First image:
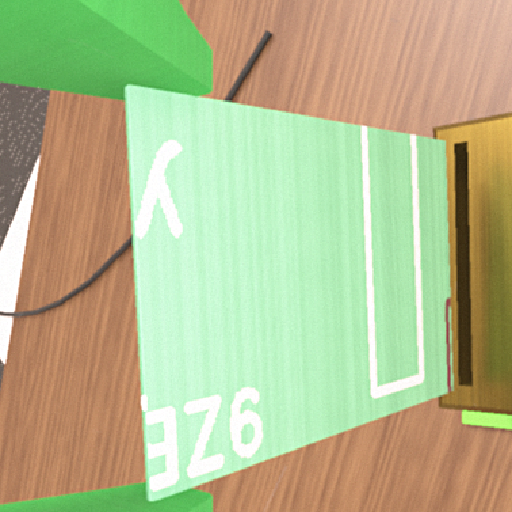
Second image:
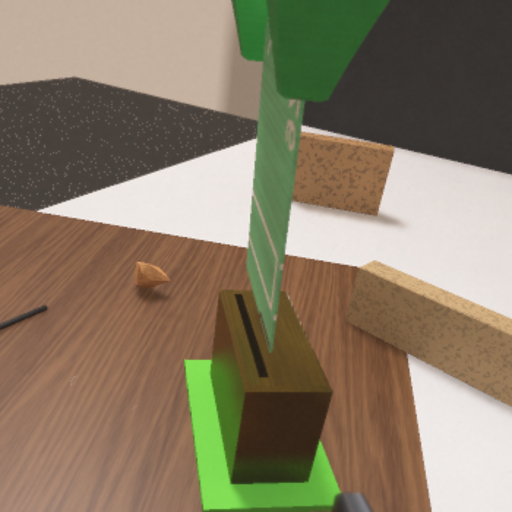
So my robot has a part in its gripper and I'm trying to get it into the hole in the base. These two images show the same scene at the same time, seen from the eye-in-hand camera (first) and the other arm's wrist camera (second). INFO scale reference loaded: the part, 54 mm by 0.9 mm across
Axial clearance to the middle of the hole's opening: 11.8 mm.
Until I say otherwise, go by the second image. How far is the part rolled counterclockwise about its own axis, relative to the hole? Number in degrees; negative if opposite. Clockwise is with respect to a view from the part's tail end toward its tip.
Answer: -1
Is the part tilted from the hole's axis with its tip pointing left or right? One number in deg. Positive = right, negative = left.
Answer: +3
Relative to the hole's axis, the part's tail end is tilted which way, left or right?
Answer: left
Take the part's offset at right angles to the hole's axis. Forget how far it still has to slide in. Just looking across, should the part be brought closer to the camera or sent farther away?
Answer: farther away
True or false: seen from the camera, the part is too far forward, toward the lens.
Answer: True
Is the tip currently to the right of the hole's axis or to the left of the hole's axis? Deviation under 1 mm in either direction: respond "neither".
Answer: right
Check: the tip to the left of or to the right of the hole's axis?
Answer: right
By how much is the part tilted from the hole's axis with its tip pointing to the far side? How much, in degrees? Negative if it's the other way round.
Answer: +5
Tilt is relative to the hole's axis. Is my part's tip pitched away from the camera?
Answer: Yes.
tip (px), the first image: (447, 266)
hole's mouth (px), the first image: (463, 263)
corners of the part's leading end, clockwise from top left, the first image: (442, 148), (446, 147), (453, 384), (449, 383)
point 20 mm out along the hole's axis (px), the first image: (426, 260)
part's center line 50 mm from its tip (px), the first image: (306, 280)
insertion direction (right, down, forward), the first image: [0.69, 0.00, 0.72]
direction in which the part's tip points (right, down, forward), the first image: [0.74, -0.07, 0.67]
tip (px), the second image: (257, 305)
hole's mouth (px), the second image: (249, 331)
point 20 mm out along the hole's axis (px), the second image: (257, 283)
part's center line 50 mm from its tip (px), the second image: (271, 169)
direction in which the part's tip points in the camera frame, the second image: [-0.04, 0.78, 0.63]
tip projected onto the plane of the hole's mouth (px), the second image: (253, 332)
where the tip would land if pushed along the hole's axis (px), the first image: (468, 268)
